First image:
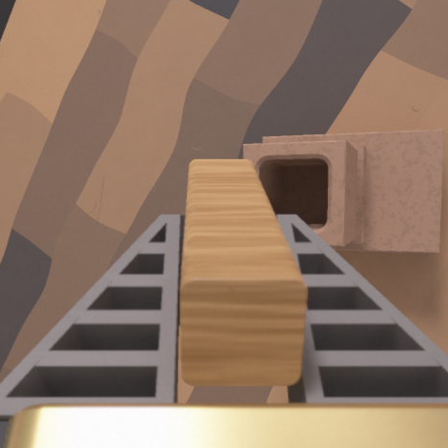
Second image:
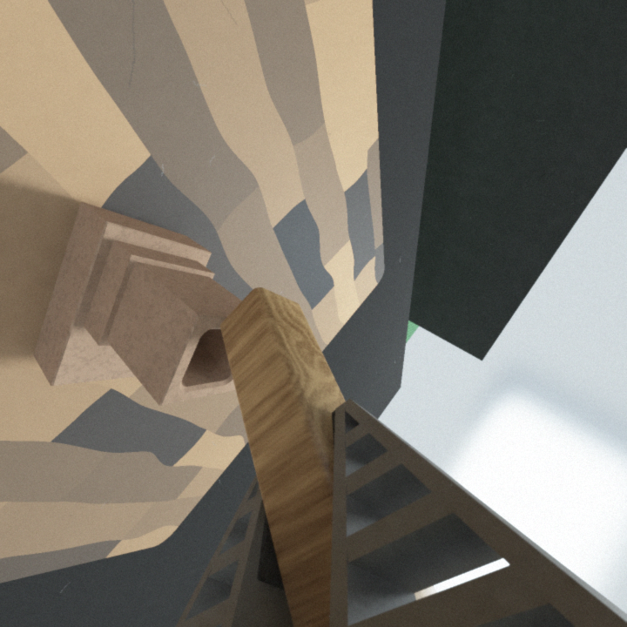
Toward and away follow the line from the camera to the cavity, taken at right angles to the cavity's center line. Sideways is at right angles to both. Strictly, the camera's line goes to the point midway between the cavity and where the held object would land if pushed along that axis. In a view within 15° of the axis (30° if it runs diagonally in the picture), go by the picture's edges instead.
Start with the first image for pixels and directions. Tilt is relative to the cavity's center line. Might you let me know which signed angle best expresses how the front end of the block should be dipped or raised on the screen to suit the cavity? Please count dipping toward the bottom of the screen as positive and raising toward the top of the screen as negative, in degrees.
+15°
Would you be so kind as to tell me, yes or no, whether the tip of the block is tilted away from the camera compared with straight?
Yes
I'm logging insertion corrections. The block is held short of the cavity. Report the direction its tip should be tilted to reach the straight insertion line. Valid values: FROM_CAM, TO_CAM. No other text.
TO_CAM
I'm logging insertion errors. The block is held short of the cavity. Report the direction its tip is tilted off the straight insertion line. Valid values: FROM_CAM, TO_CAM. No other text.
FROM_CAM
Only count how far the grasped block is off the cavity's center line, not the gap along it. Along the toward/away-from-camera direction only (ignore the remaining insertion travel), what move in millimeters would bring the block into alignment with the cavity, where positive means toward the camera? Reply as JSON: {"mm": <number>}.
{"mm": 20.6}
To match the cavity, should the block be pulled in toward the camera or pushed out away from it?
Pulled in
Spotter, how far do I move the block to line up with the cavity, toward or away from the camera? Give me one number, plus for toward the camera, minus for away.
+20.6 mm
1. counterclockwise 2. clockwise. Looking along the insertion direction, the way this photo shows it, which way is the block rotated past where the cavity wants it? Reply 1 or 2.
2
